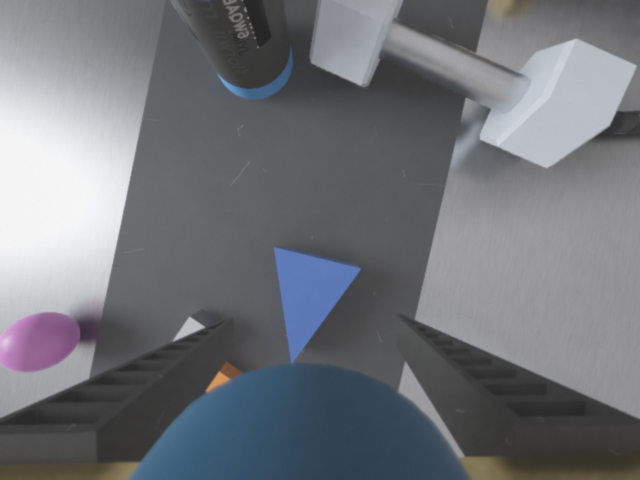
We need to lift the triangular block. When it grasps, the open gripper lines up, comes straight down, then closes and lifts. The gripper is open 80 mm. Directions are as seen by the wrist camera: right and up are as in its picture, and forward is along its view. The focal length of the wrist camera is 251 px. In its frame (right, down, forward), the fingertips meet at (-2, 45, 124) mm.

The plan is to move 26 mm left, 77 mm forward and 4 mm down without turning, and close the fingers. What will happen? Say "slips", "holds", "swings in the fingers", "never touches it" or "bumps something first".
bumps something first

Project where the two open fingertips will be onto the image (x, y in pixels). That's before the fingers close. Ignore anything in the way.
(234, 303) and (334, 301)

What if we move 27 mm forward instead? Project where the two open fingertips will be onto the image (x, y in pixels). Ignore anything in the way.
(249, 316) and (382, 314)

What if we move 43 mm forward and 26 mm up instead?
(256, 270) and (376, 268)

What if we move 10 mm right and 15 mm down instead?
(254, 363) and (416, 360)

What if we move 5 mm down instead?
(234, 343) and (396, 340)

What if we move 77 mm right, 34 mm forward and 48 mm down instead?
(375, 389) and (503, 387)

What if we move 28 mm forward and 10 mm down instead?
(249, 332) and (382, 330)

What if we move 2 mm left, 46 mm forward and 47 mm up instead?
(254, 238) and (372, 236)
